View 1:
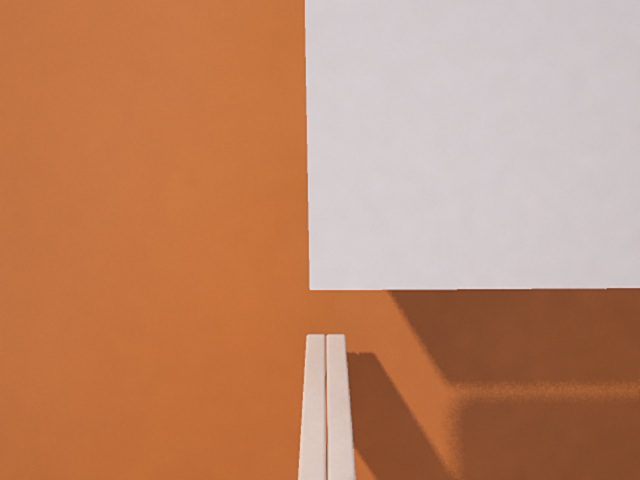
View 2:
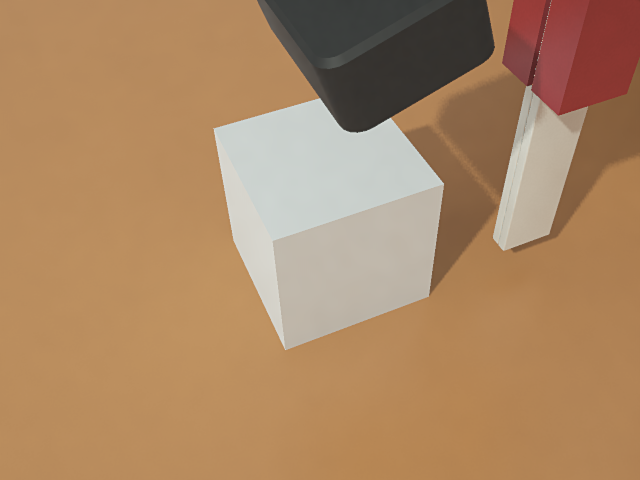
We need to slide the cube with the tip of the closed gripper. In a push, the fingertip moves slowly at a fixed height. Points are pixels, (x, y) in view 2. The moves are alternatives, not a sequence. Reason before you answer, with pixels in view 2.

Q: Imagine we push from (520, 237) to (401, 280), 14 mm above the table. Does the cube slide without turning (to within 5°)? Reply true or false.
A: Center of mass: (325, 215)
Looking along the push, its line passes 28 mm left of the center of mass.
Pushing on the left turns it clockwise.
Answer: false

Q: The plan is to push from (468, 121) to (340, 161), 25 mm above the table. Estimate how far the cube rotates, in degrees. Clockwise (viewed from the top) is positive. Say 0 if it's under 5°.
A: Center of mass: (325, 215)
Looking along the push, its line passes 30 mm right of the center of mass.
Pushing on the right turns it counterclockwise.
Answer: -19

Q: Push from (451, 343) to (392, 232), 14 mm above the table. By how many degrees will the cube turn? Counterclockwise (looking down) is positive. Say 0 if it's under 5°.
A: Center of mass: (325, 215)
Looking along the push, its line passes 26 mm right of the center of mass.
Pushing on the right turns it counterclockwise.
Answer: 25

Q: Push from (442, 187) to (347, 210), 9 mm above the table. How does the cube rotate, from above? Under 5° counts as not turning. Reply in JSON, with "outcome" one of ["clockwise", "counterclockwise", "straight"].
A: Center of mass: (325, 215)
Looking along the push, its line passes 19 mm right of the center of mass.
Pushing on the right turns it counterclockwise.
Answer: {"outcome": "counterclockwise"}

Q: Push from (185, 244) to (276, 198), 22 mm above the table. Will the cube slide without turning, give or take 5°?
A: Center of mass: (325, 215)
Looking along the push, its line passes 26 mm left of the center of mass.
Pushing on the left turns it clockwise.
Answer: No.

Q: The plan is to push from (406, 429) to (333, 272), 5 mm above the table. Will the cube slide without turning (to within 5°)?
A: Center of mass: (325, 215)
The line of the push goes through the center of mass.
That leaves almost no lever to turn it.
Answer: Yes

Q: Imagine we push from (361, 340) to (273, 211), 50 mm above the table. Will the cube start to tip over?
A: Center of mass: (325, 215)
The push is 50 mm up, and the edge of the base is 33 mm past the center of mass.
Tipping takes table friction over about 0.7, and most tables have less.
Answer: No.

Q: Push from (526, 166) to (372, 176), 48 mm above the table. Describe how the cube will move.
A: Center of mass: (325, 215)
The line of the push goes through the center of mass.
That leaves almost no lever to turn it.
Answer: It slides along with almost no turn.
